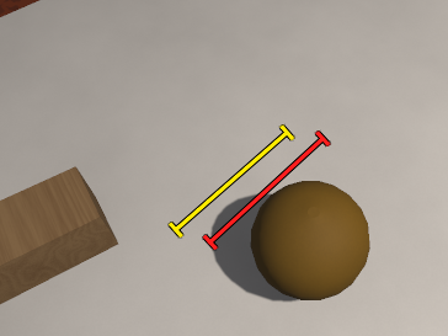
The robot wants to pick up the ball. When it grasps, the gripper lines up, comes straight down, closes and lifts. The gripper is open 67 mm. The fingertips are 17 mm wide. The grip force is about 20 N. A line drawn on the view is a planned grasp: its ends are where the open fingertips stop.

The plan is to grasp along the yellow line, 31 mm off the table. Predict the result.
The fingers miss it, and close on air.
